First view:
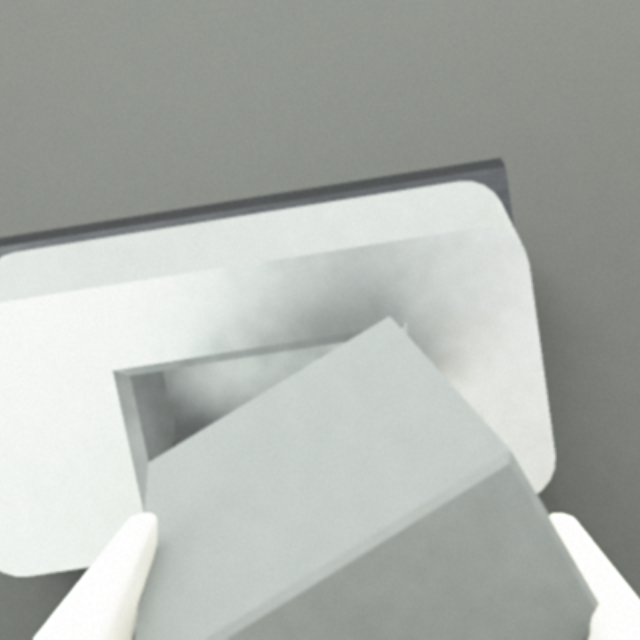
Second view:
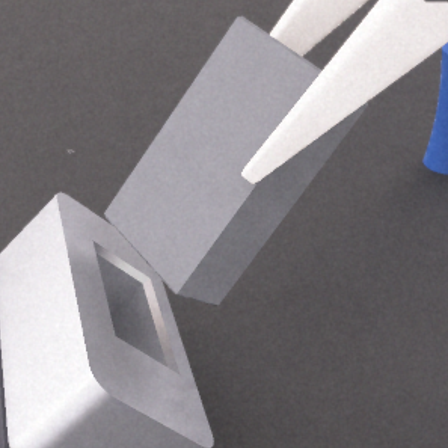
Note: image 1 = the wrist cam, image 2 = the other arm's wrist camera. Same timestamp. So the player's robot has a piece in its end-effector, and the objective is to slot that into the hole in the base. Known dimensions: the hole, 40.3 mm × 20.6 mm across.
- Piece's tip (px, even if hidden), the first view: [304, 444]
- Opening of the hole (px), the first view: [273, 423]
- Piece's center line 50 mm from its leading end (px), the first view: [350, 576]
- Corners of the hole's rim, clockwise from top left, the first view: [127, 380], [394, 338], [415, 466], [154, 505]
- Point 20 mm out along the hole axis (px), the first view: [265, 481]
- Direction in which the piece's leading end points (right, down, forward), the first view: [-0.13, -0.09, 0.99]
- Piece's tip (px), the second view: [158, 260]
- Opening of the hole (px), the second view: [134, 304]
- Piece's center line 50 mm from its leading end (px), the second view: [260, 117]
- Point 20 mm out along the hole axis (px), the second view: [182, 259]
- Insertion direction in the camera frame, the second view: [-0.67, 0.66, 0.34]
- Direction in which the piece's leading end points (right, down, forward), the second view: [-0.55, 0.79, 0.27]
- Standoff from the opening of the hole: 13 mm
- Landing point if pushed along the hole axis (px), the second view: [127, 290]
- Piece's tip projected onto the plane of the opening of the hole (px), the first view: [307, 407]
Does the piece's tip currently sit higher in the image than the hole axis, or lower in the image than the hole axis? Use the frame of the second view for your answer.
Higher
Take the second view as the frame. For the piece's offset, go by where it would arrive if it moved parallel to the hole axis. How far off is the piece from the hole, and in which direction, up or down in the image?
4 mm up
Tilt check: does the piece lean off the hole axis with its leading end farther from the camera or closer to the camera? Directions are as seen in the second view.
Closer
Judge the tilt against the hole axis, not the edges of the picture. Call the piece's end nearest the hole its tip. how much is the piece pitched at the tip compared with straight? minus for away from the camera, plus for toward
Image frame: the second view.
+3.1°
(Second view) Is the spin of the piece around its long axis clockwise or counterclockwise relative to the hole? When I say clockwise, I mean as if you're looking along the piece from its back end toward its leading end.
Counterclockwise
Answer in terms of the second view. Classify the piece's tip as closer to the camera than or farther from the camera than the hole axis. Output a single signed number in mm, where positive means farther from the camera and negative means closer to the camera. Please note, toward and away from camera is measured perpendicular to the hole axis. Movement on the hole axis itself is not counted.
4
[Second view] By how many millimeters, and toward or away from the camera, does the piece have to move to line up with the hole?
4 mm toward the camera.
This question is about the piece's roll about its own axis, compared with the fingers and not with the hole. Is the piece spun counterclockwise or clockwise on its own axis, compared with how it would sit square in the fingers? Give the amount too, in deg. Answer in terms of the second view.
Counterclockwise, 30.4°
